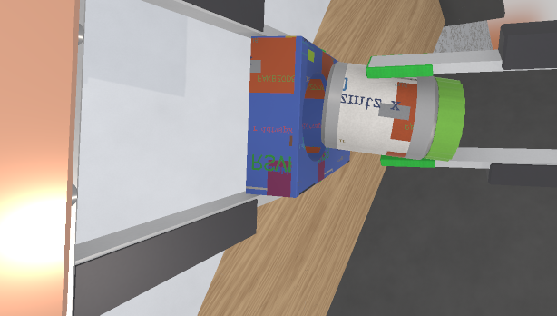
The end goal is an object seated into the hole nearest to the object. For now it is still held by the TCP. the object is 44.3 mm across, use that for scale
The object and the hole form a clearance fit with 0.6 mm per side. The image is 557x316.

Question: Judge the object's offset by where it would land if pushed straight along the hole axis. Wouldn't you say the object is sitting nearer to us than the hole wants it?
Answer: No
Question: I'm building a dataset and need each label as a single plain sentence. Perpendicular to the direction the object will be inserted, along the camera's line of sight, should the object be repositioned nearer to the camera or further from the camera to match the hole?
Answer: It should be repositioned nearer to the camera.
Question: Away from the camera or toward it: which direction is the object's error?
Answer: Away from the camera.
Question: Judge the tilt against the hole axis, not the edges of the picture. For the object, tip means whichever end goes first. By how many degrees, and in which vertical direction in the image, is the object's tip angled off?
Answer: 6° up
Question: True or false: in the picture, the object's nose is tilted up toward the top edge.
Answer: True
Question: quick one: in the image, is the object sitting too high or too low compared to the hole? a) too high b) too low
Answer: a
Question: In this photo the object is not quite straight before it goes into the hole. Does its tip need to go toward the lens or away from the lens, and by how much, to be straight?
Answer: Away from the lens, 10°
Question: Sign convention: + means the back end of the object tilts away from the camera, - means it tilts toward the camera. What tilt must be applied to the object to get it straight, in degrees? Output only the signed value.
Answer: -10
